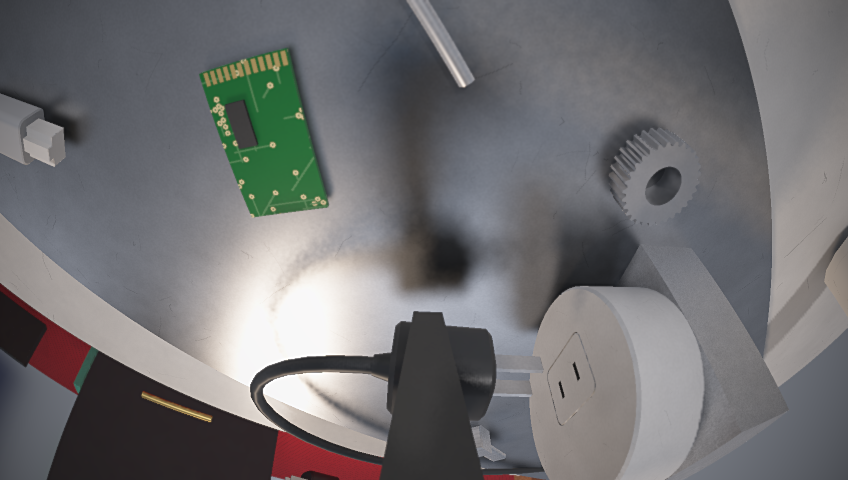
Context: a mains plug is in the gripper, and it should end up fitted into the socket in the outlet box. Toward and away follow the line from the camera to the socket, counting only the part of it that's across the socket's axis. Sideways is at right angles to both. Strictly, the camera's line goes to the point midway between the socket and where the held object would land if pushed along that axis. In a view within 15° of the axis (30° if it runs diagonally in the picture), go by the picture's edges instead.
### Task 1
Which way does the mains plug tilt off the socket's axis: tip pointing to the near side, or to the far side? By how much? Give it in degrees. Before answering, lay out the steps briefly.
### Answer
If it were straight, the mains plug would be seen about 66° from end-on
It's seen about 70° from end-on
Its rear end leans 70 - 66 = 4° to the far side, so its tip points to the near side
Answer: near side, 4°
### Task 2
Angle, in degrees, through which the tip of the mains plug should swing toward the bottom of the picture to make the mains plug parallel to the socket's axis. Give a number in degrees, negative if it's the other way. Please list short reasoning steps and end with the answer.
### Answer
Tip at x=536, y=377
30 mm back along its center line: x=449, y=372
If it were straight, that would be at x=450, y=378
The difference has a component of 6.2 px toward the top of the picture
At about 3.02 px/mm, that's 6.2 / 3.02 = 2.1 mm
Its rear end leans asin(2.1 / 30) = 4° that way, so its tip points toward the bottom of the picture
Answer: -4
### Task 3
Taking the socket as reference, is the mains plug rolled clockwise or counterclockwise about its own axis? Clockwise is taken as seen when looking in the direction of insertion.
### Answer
counterclockwise
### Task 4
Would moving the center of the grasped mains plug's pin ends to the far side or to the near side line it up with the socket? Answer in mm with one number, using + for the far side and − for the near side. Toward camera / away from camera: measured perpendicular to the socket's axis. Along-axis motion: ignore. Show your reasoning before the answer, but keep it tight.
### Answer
Tip at x=536, y=377, socket at x=568, y=380
Gap along the axis ≈ 11.4 mm
Pushed straight in, it lands at x=565, y=375
Its miss has a component of 3.0 px to the far side
Scale that way ≈ 1.34 px/mm
Offset = 3.0 / 1.34 = 2.2 mm
Answer: -2.2
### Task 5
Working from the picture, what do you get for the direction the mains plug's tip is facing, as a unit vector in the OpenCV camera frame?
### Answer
[0.99, 0.11, 0.01]
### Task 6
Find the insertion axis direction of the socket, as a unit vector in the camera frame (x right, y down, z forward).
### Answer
[0.99, 0.07, 0.10]
